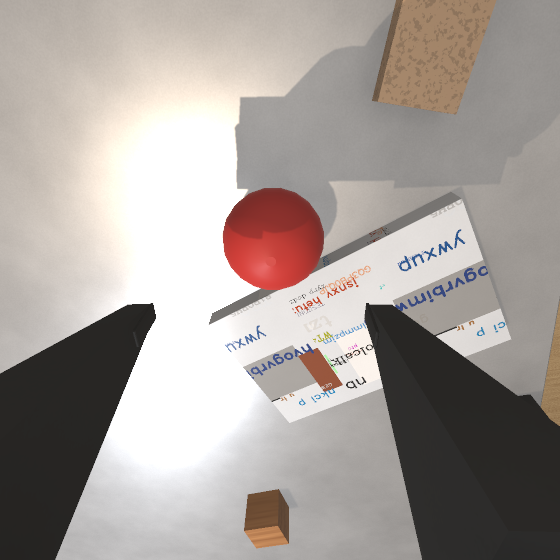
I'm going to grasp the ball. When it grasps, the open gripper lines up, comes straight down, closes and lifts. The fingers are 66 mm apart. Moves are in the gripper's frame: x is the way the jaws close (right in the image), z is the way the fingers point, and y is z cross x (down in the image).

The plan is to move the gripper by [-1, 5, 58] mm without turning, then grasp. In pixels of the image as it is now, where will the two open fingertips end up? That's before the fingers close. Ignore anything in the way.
[196, 251] and [337, 250]

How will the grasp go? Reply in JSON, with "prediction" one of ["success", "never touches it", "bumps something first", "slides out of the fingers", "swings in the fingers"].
{"prediction": "success"}
